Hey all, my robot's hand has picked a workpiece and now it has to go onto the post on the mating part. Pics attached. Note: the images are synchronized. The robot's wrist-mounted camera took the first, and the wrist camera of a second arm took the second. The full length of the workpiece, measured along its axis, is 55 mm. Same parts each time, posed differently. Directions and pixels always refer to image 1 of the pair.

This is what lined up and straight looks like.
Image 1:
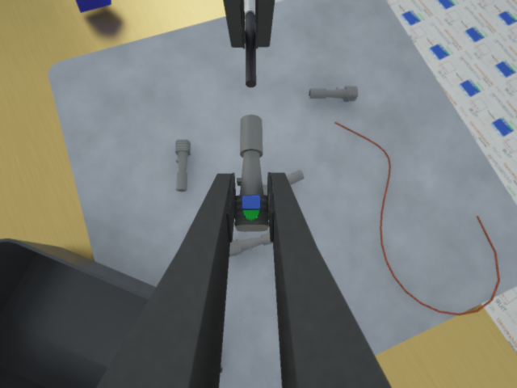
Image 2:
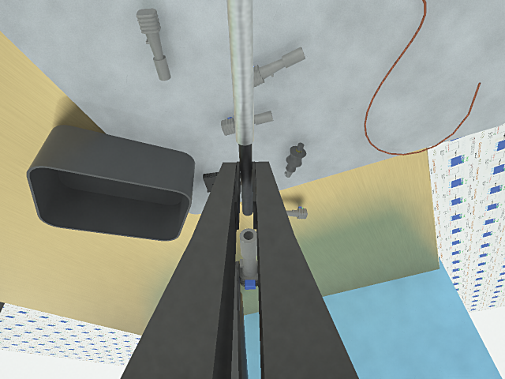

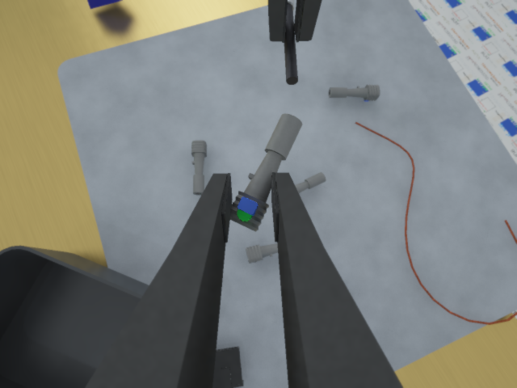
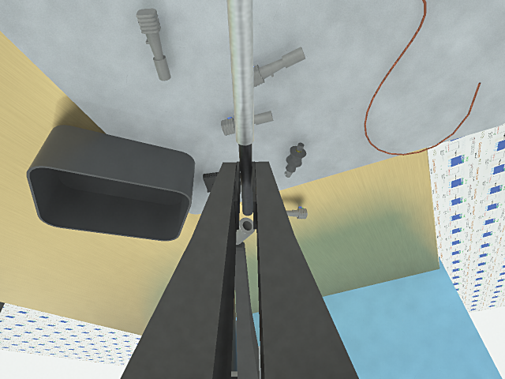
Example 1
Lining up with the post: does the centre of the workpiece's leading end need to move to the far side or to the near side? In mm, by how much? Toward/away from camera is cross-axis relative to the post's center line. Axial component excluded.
Near side, 4 mm
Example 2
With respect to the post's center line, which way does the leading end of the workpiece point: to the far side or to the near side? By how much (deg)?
Near side, 8.1 deg
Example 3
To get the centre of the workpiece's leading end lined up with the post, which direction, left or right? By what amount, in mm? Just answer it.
Right, 1 mm
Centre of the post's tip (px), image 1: [292, 80]

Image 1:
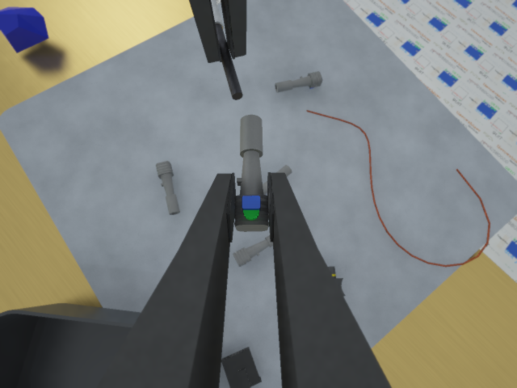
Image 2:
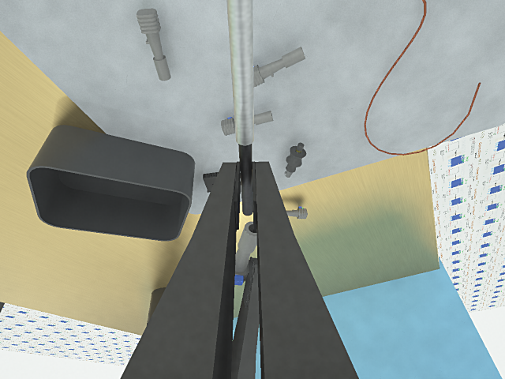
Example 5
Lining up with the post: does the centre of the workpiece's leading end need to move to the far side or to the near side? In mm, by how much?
Near side, 1 mm
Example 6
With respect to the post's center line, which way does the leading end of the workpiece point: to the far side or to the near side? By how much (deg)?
Far side, 2.8 deg
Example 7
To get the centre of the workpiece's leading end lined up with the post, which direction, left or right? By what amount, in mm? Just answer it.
Left, 3 mm
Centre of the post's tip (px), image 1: [237, 96]

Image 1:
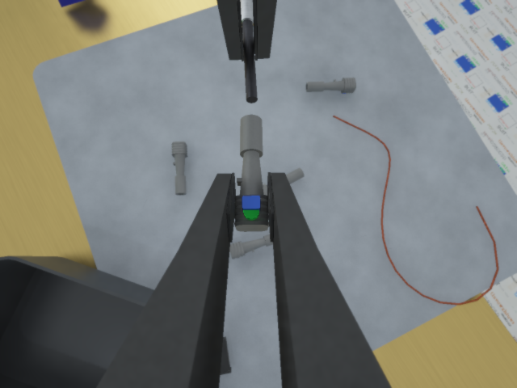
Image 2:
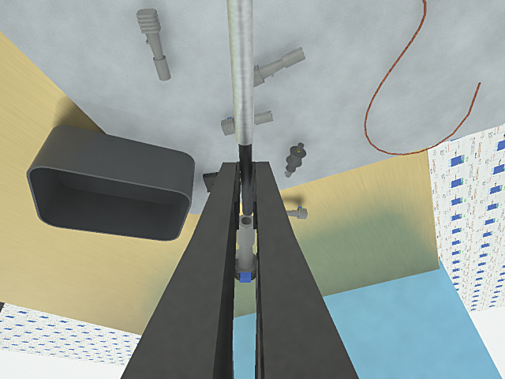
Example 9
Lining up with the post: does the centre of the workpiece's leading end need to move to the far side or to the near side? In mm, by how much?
Near side, 2 mm
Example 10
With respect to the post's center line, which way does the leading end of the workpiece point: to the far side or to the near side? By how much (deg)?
Far side, 3.7 deg
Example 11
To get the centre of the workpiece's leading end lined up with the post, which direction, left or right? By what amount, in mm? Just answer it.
Right, 1 mm
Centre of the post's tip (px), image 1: [251, 100]

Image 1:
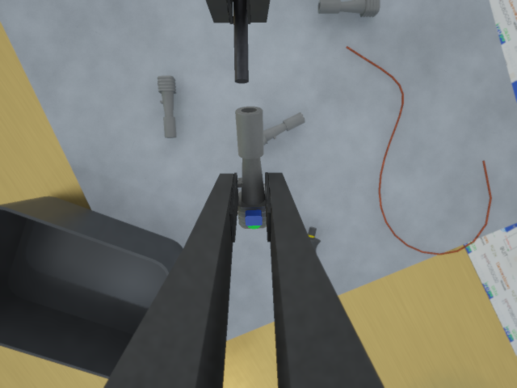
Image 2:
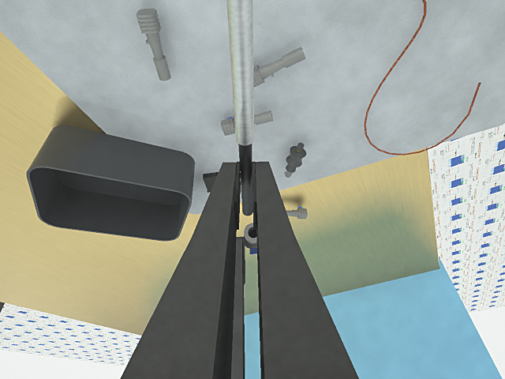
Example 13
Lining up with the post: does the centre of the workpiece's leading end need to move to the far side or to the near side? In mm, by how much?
Far side, 5 mm
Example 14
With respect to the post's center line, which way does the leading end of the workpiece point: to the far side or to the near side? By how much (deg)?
Near side, 30.1 deg
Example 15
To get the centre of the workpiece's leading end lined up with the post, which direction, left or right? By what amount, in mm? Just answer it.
Left, 3 mm
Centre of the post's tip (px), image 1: [241, 81]

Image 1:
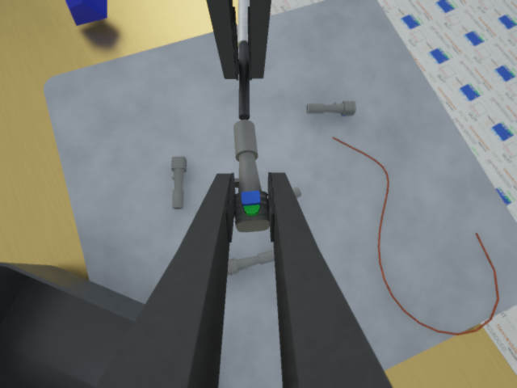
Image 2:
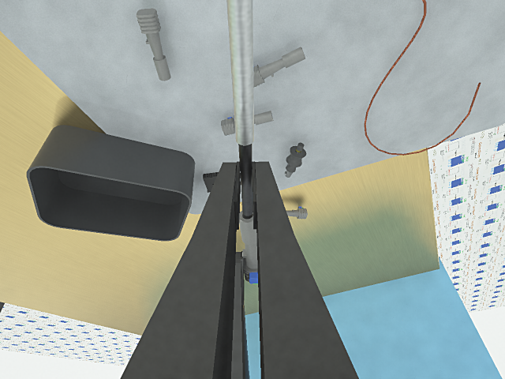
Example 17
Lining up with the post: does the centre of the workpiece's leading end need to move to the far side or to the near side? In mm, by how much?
Near side, 1 mm
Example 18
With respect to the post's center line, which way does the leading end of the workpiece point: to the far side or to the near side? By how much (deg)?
Far side, 8.0 deg
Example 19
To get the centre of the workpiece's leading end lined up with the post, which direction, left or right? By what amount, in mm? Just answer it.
0 mm
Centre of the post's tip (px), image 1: [244, 117]
